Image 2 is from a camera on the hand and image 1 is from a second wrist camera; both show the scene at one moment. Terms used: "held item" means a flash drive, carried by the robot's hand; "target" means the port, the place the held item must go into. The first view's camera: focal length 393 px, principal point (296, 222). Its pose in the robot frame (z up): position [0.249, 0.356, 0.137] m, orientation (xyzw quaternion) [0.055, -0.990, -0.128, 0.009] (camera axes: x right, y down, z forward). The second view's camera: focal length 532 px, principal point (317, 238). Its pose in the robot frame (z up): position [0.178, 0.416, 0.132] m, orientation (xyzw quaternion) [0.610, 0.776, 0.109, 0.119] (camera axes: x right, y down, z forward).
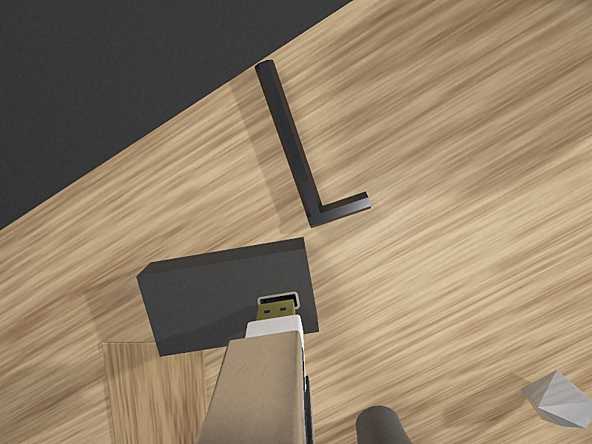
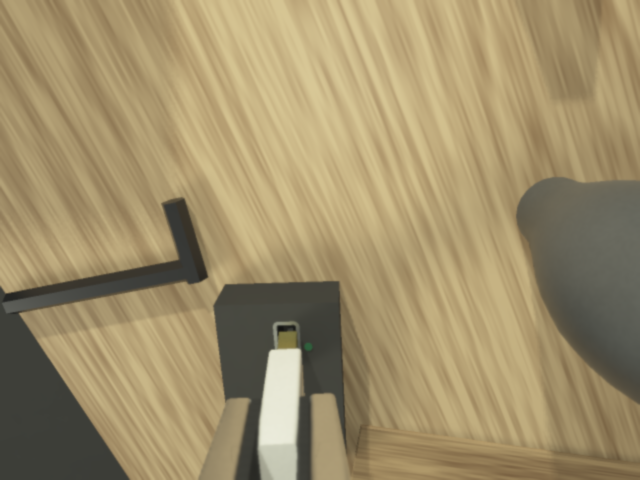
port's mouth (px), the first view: (278, 302)
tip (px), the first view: (276, 307)
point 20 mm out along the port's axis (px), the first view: (276, 333)
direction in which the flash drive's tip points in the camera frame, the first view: [-0.01, -0.31, 0.95]
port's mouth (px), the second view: (287, 346)
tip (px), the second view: (289, 352)
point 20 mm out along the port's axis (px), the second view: (278, 393)
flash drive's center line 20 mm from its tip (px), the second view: (286, 400)
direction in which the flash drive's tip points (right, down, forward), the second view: [-0.01, -0.31, 0.95]
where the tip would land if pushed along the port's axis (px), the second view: (290, 349)
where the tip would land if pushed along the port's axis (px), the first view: (277, 304)
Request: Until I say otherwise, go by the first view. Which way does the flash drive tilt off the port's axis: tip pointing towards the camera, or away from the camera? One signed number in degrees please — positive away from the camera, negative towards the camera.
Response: -3
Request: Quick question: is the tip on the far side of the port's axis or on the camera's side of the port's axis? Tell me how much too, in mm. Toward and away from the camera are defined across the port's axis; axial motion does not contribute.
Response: 1 mm to the far side
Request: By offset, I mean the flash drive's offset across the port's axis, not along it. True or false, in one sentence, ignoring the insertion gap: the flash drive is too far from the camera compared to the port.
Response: True, it is too far from the camera.
